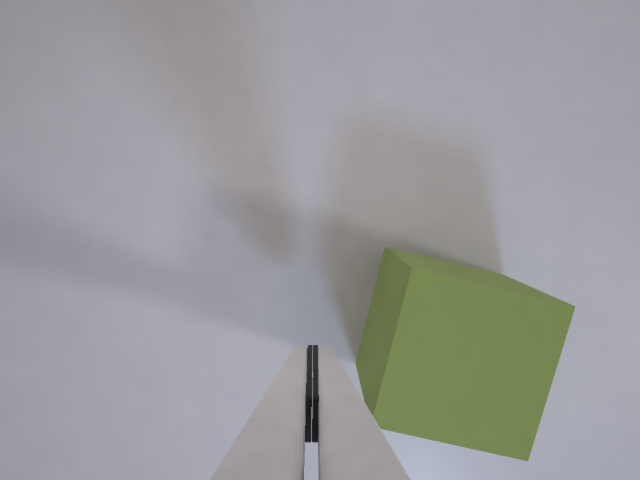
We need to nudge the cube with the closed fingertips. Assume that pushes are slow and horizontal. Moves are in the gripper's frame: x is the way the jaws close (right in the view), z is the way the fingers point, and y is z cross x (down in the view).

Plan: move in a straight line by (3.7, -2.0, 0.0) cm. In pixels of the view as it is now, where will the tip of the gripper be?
(416, 307)

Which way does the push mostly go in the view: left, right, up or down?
right

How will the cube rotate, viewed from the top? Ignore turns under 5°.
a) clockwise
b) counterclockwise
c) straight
a

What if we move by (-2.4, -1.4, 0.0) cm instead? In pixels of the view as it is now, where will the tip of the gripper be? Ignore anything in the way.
(246, 323)

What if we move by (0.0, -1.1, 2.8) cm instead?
(313, 311)

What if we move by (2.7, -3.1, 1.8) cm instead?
(382, 268)
